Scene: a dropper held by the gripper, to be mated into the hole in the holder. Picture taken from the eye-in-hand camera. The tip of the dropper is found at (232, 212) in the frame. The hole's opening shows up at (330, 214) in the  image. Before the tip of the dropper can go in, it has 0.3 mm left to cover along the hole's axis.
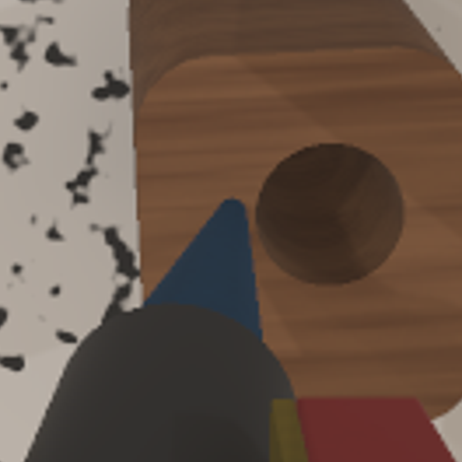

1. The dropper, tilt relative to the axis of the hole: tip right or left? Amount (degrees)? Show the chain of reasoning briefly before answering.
Tip at (232, 212)
30 mm back along its center line: (194, 352)
If it were straight, that would be at (262, 351)
The difference has a component of 65.5 px left
At about 14.94 px/mm, that's 65.5 / 14.94 = 4.4 mm
Its rear end leans asin(4.4 / 30) = 8° that way, so its tip points right
Answer: 8° right

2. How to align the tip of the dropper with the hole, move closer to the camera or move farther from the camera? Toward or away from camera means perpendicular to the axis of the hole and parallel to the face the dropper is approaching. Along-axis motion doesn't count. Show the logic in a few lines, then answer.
Tip at (232, 212), hole at (330, 214)
Gap along the axis ≈ 0.3 mm
Pushed straight in, it lands at (232, 210)
Its miss has a component of 30.8 px closer to the camera
Scale that way ≈ 11.62 px/mm
Offset = 30.8 / 11.62 = 2.7 mm
Answer: Farther

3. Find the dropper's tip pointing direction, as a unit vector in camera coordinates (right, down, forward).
[0.15, -0.20, 0.97]
